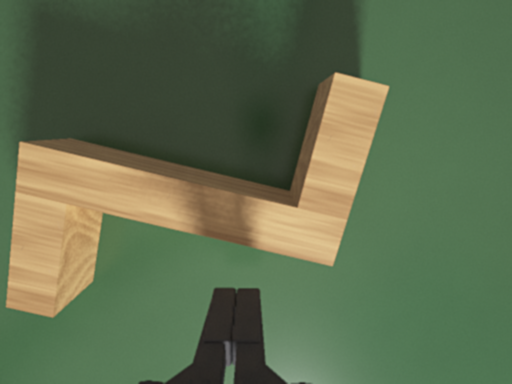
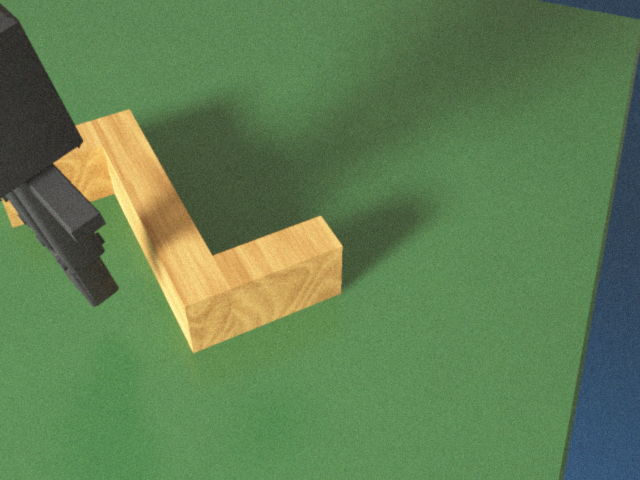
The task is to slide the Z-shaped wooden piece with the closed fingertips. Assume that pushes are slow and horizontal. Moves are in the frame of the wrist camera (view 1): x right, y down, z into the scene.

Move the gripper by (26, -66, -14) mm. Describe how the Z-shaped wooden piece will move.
It slides, and turns counterclockwise by about 30° (seen from above).

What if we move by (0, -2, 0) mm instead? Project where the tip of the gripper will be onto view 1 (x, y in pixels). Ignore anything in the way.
(237, 295)

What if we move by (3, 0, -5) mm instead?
(243, 303)

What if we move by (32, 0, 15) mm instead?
(305, 288)
